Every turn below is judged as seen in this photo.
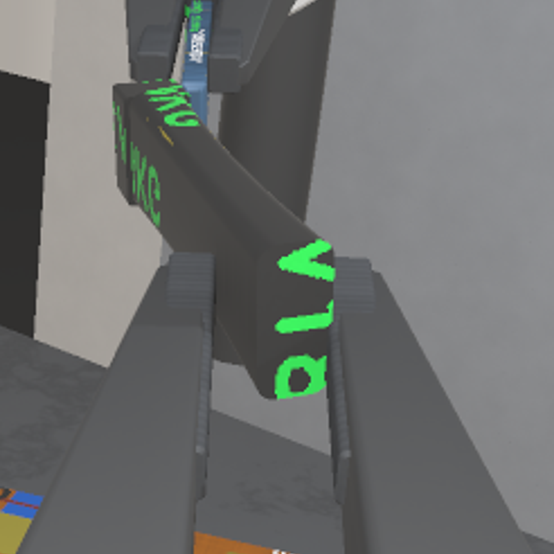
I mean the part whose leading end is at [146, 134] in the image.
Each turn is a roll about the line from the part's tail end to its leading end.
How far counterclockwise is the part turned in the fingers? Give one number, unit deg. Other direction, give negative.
2
